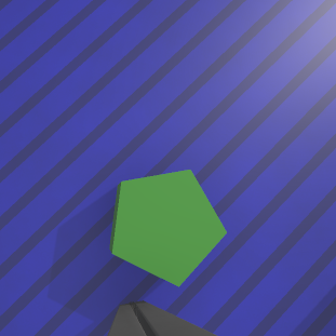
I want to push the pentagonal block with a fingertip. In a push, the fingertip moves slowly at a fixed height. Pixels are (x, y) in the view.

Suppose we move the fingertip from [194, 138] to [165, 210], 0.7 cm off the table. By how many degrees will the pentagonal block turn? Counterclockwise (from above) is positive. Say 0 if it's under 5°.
0
